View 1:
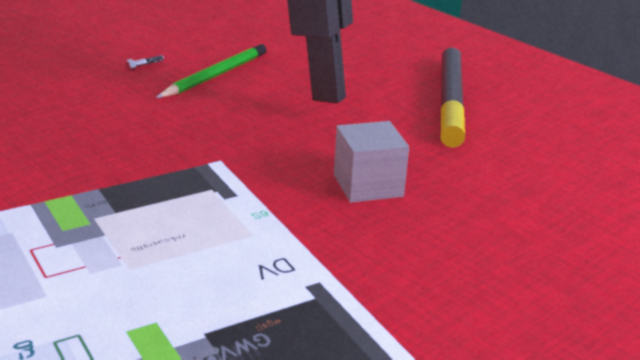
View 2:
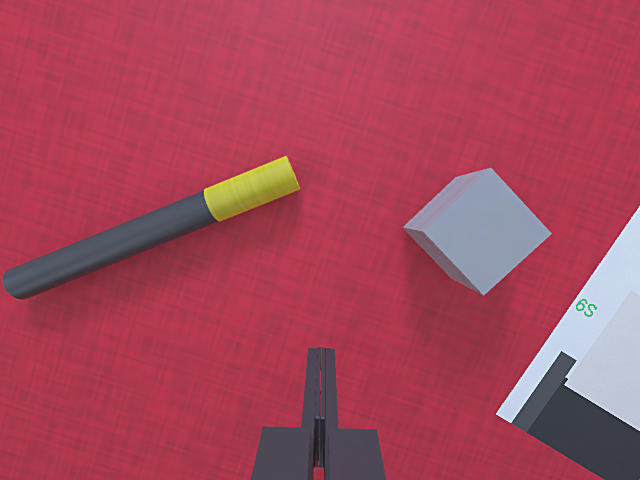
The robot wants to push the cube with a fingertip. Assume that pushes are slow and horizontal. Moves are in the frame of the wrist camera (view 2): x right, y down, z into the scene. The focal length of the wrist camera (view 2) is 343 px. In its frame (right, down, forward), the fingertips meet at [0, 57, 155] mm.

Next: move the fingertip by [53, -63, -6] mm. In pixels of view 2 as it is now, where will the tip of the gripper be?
[443, 227]

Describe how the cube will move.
It slides, and turns clockwise by about 35° (seen from above).

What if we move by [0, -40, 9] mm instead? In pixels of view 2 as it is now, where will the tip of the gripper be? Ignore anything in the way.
[320, 277]

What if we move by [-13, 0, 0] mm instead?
[293, 367]

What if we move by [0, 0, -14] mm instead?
[321, 379]
